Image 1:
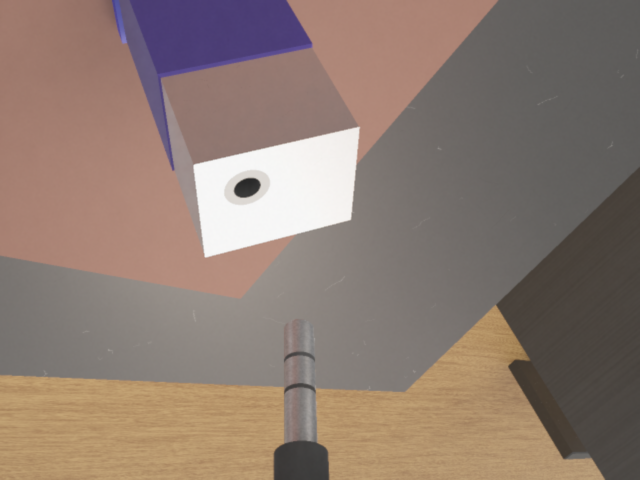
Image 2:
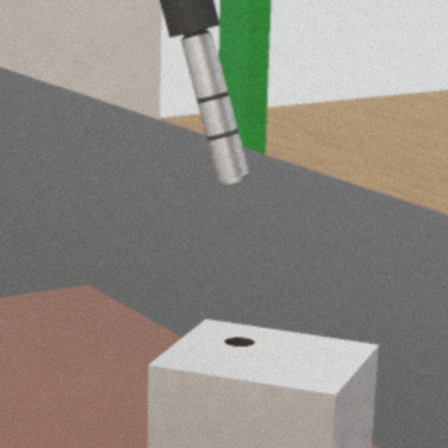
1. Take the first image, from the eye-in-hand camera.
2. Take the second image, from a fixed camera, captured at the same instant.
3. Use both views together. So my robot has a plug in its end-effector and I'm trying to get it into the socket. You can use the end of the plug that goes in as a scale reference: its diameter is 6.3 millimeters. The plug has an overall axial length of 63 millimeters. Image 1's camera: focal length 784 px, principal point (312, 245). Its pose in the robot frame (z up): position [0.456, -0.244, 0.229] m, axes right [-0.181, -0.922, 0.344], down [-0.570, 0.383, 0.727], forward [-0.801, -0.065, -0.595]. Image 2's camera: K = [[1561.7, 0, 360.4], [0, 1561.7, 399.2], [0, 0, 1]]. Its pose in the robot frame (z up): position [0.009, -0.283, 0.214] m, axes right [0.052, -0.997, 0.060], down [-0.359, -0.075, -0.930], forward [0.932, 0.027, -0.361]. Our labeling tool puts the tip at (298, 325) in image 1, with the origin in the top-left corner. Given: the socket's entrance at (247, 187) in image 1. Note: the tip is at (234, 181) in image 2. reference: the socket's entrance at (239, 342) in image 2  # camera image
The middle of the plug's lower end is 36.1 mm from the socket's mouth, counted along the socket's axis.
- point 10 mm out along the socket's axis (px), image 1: (260, 217)
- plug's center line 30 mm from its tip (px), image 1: (301, 453)
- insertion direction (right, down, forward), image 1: [-0.34, -0.73, 0.59]
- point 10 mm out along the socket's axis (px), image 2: (241, 297)
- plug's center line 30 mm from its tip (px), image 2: (195, 31)
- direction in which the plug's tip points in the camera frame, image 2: [0.24, 0.94, 0.23]
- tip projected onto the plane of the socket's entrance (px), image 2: (229, 352)
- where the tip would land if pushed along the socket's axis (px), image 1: (249, 207)
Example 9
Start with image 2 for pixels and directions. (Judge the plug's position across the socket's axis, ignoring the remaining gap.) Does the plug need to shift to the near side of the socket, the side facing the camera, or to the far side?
far
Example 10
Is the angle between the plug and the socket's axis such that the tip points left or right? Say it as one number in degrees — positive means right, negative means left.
16.8
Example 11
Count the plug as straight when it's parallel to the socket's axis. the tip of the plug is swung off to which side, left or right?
right
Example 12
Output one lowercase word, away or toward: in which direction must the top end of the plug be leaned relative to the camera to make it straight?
toward
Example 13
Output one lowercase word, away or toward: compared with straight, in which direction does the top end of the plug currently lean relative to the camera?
away
